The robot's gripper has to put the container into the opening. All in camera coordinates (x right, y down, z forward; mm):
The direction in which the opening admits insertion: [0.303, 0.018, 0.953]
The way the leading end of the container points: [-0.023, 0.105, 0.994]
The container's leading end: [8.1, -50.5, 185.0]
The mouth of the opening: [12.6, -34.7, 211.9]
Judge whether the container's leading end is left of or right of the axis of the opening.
right
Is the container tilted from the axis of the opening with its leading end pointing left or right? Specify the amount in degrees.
19° left
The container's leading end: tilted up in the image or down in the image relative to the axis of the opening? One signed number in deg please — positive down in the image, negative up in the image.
+5
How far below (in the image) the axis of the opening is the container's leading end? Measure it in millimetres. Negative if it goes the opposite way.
-15.3
